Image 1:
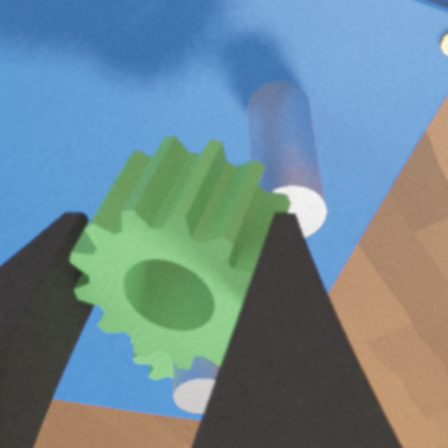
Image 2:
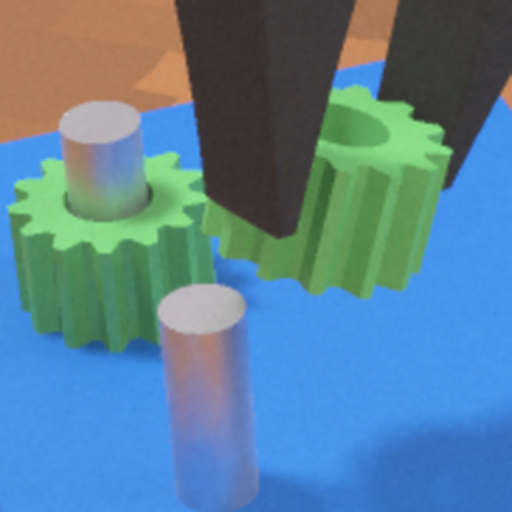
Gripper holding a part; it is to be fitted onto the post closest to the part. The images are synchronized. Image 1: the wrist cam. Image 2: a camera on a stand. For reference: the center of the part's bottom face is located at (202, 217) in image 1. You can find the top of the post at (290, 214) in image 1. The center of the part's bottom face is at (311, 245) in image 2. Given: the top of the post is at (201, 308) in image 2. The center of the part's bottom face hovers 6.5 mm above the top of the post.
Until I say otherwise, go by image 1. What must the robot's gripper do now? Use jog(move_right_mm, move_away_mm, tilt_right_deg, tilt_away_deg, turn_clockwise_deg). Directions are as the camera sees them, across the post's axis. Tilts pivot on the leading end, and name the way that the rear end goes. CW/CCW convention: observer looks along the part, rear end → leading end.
jog(13.7, 6.7, 17, 4, 0)
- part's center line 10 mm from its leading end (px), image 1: (183, 262)
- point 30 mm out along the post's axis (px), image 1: (310, 361)
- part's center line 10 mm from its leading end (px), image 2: (327, 175)
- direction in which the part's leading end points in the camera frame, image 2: [-0.21, 0.78, 0.60]
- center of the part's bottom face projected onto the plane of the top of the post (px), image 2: (313, 287)
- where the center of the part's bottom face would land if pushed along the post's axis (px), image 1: (202, 189)
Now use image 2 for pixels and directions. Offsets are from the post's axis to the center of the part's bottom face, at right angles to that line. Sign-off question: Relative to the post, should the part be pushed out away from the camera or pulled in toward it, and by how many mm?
In toward the camera, 3.0 mm
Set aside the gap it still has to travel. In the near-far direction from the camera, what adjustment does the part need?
Move it nearer the camera.
